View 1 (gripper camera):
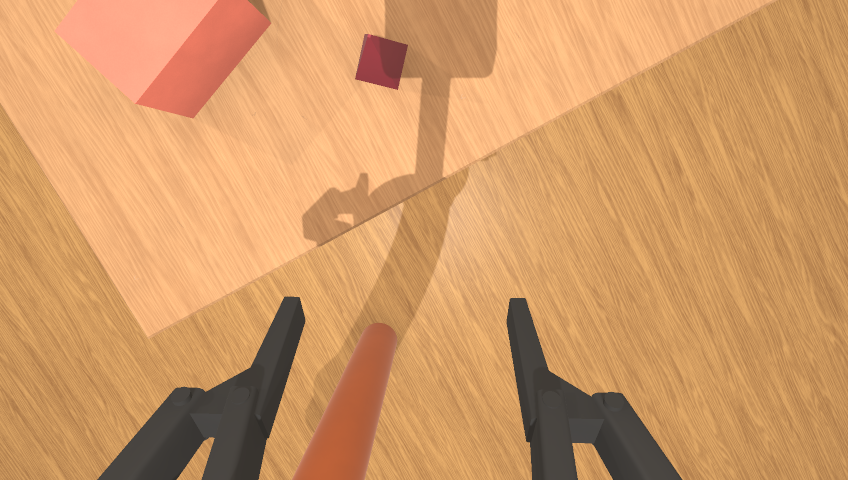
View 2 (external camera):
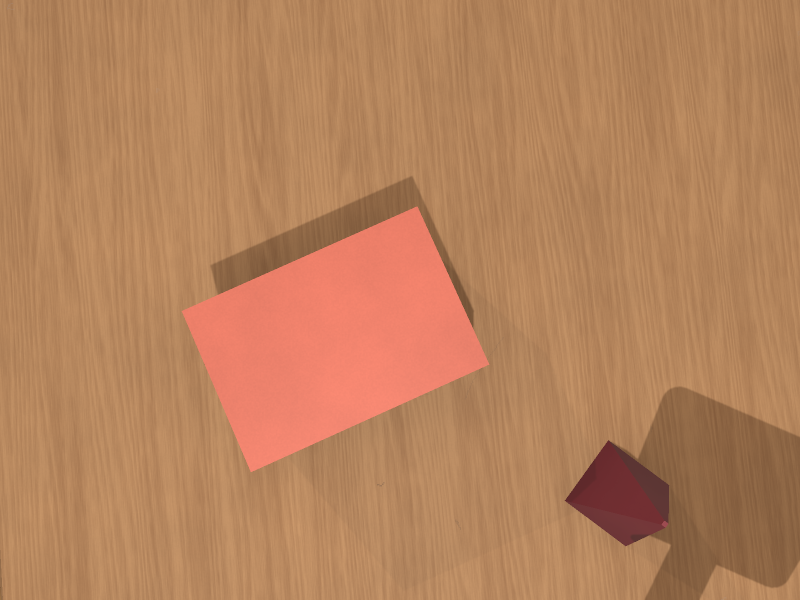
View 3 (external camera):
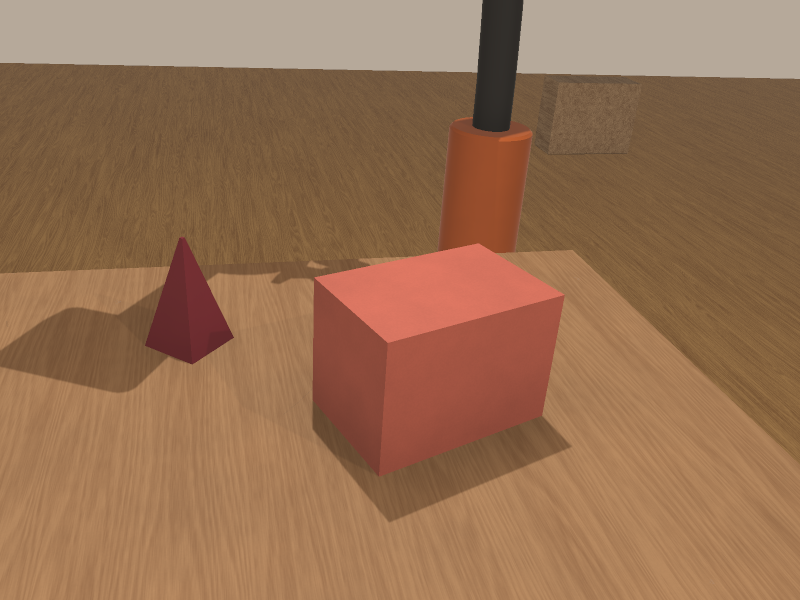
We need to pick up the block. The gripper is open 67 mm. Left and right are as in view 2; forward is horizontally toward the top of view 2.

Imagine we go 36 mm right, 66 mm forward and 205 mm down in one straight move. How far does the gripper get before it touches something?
All the way
